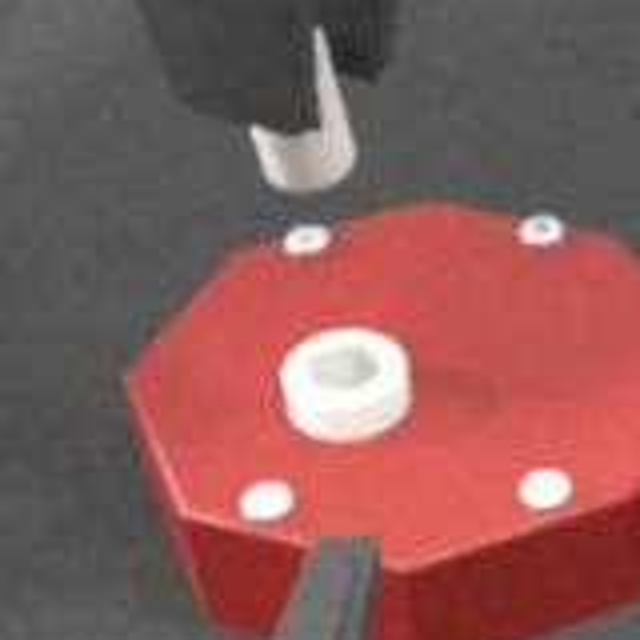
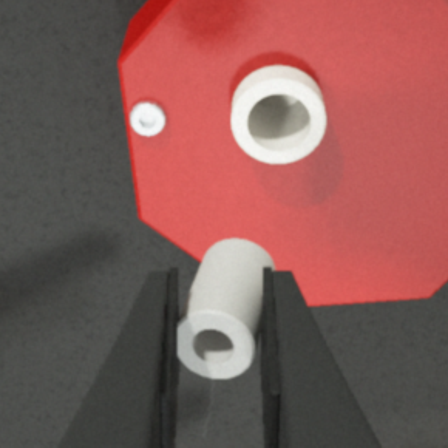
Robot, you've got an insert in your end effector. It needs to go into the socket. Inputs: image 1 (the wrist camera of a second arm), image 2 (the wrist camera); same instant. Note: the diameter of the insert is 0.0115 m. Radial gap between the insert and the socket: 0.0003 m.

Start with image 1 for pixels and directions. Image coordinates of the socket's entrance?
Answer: (344, 367)

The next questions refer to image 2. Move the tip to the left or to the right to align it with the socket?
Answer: Right

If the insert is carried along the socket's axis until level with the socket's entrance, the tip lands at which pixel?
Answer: (240, 147)

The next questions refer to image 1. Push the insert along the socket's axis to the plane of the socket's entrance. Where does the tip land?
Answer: (349, 404)

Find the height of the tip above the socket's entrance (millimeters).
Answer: 40.6

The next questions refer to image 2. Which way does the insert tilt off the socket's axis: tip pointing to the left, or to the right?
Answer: Right

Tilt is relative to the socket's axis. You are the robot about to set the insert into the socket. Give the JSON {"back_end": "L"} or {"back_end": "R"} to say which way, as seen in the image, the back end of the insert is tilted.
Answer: {"back_end": "L"}

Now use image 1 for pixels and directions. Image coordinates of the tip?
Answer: (310, 160)

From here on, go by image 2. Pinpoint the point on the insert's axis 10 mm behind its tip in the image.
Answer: (225, 310)

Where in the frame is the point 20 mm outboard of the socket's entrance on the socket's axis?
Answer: (282, 175)

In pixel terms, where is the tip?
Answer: (239, 271)

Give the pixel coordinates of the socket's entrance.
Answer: (279, 122)

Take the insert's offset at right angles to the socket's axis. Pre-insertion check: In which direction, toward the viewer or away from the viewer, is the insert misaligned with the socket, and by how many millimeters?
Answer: Away from the viewer, 5.0 mm

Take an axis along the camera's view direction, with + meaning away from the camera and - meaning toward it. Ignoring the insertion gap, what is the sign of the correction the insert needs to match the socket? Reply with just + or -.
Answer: -

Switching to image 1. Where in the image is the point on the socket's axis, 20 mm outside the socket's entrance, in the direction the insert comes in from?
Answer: (326, 254)
